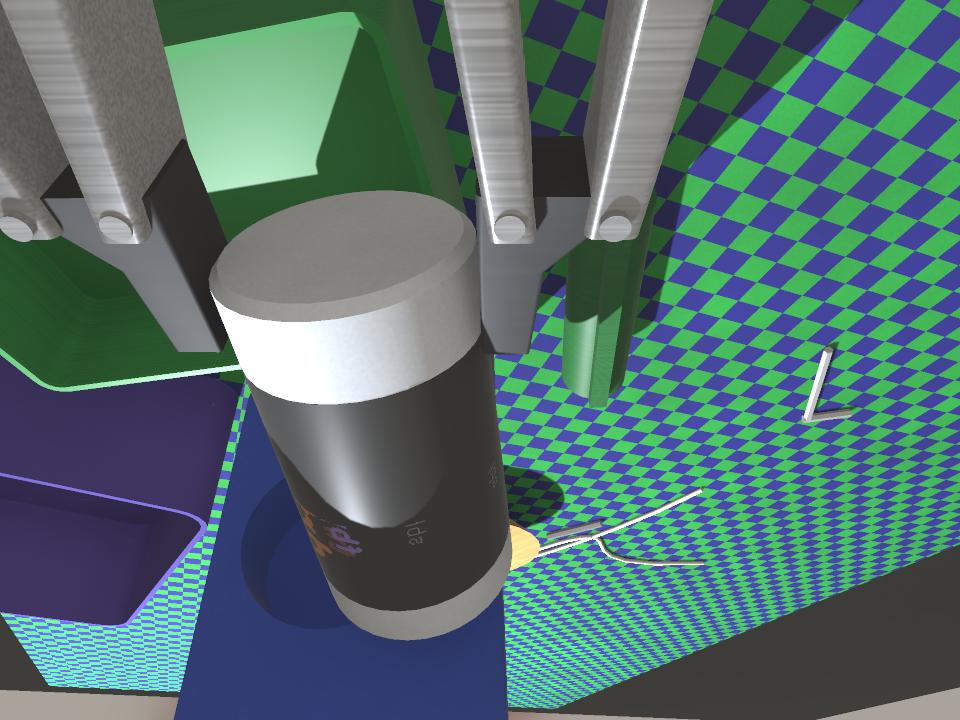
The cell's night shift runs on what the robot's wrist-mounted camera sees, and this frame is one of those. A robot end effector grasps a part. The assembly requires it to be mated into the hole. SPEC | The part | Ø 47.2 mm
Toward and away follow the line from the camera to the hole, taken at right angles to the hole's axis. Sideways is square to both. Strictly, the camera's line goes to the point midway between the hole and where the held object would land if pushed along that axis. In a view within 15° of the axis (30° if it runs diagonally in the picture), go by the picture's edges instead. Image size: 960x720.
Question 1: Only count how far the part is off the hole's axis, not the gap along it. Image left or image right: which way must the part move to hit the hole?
Image left
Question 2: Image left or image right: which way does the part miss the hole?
Image right
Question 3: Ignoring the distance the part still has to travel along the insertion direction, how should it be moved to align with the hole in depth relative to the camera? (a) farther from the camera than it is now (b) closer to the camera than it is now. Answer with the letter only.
a
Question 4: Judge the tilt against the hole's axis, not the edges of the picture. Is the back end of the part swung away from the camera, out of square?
Yes
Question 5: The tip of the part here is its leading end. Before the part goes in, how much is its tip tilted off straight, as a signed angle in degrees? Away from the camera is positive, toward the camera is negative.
-17.5°
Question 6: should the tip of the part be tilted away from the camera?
yes
